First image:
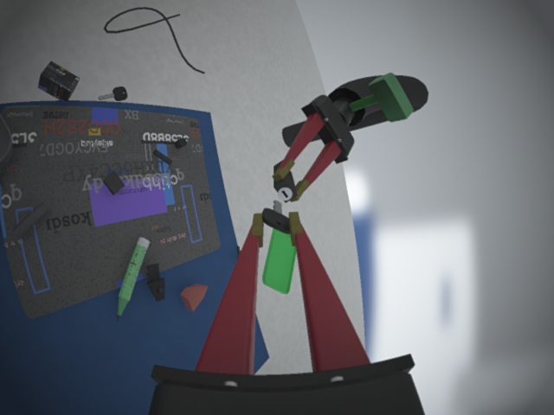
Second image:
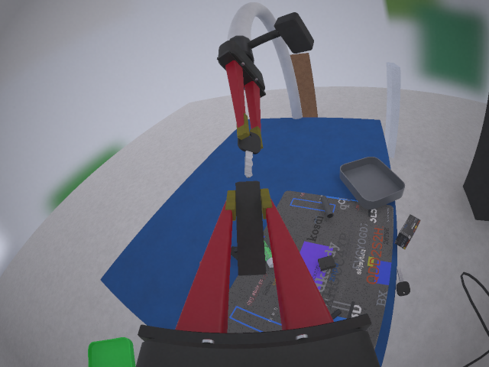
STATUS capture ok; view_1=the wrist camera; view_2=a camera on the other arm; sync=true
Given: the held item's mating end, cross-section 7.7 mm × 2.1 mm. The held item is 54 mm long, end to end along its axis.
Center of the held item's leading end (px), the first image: (277, 201)
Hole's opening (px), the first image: (285, 194)
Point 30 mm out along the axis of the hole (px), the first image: (286, 207)
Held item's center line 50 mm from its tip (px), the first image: (277, 225)
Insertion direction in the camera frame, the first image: [-0.02, -0.43, 0.90]
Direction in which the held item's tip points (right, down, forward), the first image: [0.00, -0.37, 0.93]
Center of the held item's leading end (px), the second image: (248, 177)
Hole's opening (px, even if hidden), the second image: (246, 185)
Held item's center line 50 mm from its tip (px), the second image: (249, 135)
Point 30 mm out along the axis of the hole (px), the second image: (245, 156)
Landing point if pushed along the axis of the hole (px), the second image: (249, 188)
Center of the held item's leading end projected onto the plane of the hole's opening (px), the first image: (277, 196)
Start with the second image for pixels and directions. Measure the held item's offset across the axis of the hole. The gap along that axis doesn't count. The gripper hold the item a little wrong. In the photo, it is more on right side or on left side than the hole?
Right side
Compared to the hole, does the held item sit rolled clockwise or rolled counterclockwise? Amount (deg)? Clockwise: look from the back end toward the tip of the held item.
Unclear from this view: somewhere between 21.0° counterclockwise and 51.0° counterclockwise. I'd look again from closer, or from another side.
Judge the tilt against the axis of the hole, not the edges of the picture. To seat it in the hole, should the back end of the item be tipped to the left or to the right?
left
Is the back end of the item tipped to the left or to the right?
right
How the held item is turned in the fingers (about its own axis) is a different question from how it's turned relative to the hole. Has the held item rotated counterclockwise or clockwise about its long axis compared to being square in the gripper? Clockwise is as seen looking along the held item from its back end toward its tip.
Clockwise
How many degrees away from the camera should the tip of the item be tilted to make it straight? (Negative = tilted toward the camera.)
-1.7°
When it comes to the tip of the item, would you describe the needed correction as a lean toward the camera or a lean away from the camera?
Toward
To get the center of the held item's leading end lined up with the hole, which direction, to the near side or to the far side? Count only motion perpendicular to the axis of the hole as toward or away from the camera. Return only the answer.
Near side
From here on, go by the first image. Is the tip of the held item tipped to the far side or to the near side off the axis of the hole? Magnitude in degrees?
Far side, 4.4°
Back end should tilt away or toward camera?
away
